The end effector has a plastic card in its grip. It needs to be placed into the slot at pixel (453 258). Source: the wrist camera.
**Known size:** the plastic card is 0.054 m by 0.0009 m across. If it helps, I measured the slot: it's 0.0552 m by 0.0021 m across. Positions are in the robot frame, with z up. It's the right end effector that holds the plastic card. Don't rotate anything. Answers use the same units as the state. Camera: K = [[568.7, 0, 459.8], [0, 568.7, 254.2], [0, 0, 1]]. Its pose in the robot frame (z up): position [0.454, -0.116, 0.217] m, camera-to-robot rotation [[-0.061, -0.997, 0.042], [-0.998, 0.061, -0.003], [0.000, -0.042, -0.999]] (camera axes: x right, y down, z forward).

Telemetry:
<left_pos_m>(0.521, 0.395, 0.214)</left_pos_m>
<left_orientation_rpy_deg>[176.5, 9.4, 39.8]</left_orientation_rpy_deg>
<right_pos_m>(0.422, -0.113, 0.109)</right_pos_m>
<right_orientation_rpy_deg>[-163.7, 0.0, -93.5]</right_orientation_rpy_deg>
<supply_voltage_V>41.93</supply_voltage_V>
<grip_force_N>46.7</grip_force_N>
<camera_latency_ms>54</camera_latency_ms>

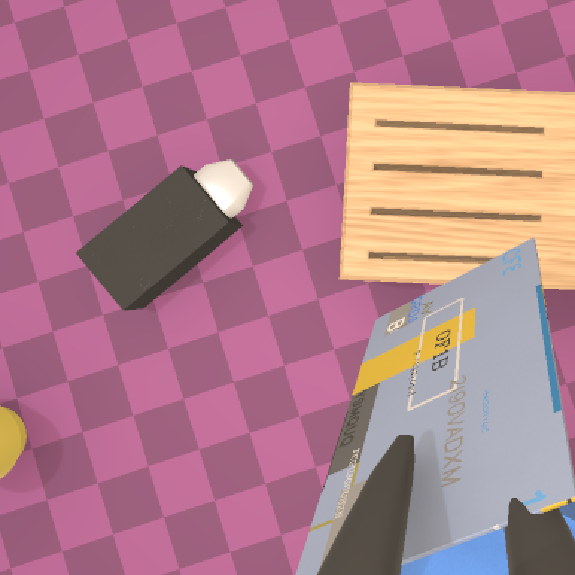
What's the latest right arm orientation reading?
[-163.7, 0.0, -93.5]

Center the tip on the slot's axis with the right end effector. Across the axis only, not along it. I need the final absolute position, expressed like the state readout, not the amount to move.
(0.429, -0.114, 0.109)

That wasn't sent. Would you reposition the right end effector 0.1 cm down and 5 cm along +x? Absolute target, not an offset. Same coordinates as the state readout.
(0.472, -0.113, 0.108)
